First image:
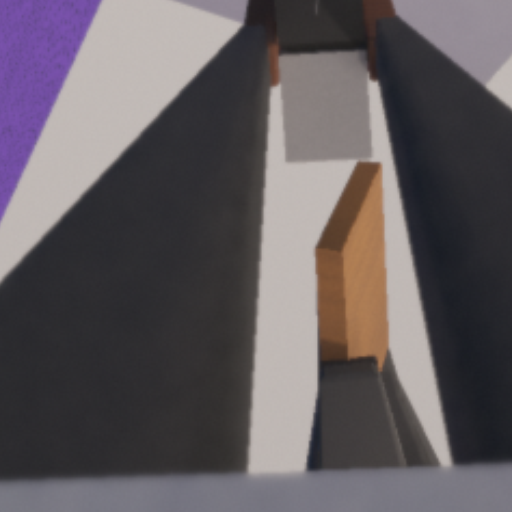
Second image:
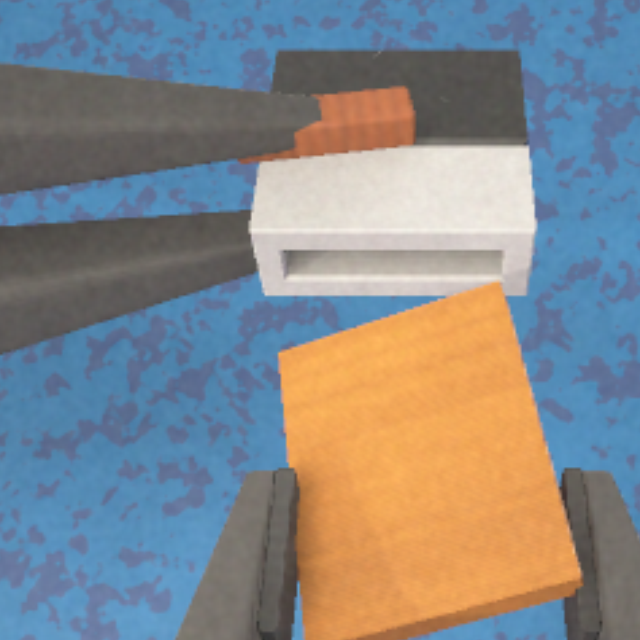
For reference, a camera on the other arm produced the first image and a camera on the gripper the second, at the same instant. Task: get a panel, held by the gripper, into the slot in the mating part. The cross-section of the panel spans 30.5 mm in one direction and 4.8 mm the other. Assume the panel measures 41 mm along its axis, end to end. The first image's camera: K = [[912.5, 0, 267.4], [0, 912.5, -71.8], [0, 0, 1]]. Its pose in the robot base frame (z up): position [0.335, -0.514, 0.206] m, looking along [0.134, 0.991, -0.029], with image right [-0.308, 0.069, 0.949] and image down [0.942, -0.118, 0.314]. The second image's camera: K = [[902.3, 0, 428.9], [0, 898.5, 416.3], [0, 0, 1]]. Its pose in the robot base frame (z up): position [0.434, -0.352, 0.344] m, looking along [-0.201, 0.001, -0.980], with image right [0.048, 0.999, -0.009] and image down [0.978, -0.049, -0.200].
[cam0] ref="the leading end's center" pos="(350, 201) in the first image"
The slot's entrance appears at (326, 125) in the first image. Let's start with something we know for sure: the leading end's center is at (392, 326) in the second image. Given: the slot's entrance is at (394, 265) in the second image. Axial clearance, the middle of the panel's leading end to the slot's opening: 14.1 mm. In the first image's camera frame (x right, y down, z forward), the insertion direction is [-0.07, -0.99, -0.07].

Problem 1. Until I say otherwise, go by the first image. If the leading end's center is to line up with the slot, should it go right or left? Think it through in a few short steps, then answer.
Leading end at (350, 201), slot at (326, 125)
Gap along the axis ≈ 14.1 mm
Pushed straight in, it lands at (345, 124)
Its miss has a component of 19.0 px right
Scale that way ≈ 5.61 px/mm
Offset = 19.0 / 5.61 = 3.4 mm
=> left
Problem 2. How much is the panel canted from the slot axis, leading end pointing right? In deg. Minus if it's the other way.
1
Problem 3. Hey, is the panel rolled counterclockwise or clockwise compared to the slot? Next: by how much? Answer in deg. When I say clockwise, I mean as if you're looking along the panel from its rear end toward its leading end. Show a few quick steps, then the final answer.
Across its leading end, its midline runs from (337, 199) to (363, 202)
Matched to the slot, that would run from (337, 201) to (364, 200)
So it's rolled about 17° counterclockwise
=> 17° counterclockwise
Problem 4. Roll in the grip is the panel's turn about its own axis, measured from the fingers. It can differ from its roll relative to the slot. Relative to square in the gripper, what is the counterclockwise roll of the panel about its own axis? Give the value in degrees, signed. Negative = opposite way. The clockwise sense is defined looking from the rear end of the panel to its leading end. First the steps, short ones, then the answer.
Across its leading end, its midline runs from (337, 199) to (363, 202)
Square in the fingers, that would run from (337, 201) to (364, 200)
So it's rolled about 17° counterclockwise
=> 17
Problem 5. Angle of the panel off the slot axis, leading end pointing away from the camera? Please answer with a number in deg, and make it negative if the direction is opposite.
-9
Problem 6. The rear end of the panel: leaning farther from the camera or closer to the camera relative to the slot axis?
farther
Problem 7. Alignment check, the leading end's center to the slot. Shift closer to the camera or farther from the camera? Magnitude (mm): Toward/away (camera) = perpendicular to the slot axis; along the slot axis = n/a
0.2 mm closer
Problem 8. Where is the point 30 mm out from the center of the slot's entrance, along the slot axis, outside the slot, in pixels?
(337, 288)
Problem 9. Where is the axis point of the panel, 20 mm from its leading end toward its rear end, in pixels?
(355, 298)
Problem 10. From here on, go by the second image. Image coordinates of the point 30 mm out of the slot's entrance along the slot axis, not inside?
(389, 442)
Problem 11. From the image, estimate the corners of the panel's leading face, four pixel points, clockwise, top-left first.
(278, 351), (499, 279), (507, 301), (293, 370)
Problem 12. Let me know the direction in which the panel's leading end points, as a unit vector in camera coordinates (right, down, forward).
[-0.16, -0.83, 0.54]
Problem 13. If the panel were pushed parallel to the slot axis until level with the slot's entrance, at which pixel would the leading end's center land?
(394, 248)
